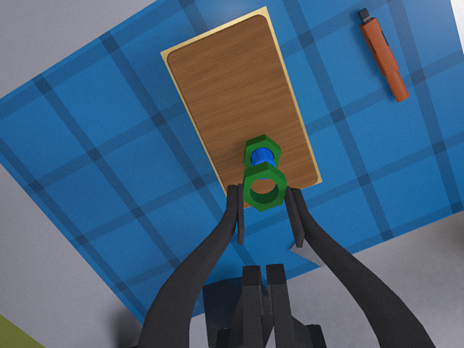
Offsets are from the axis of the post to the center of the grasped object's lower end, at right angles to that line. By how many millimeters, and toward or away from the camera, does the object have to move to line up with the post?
1.1 mm toward the camera.
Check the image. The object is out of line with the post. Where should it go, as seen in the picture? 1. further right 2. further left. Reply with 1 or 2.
1
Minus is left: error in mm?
-1.7 mm
